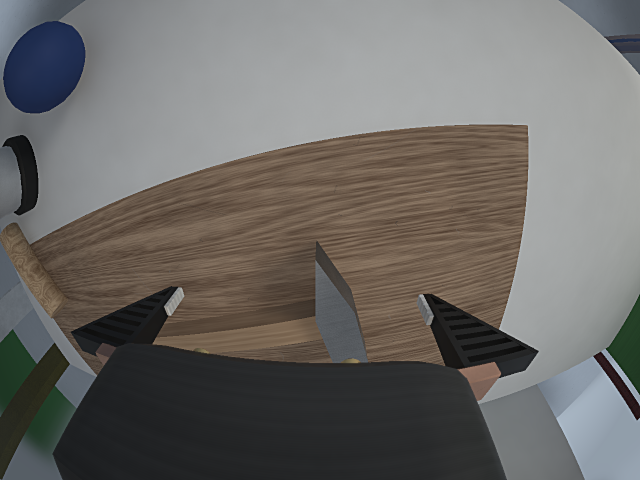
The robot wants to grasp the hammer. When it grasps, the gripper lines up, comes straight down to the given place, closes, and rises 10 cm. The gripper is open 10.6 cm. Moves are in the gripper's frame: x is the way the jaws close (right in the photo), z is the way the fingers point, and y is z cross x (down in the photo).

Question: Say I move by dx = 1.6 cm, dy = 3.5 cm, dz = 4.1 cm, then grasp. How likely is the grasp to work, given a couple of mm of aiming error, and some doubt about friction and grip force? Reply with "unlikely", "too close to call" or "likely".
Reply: too close to call
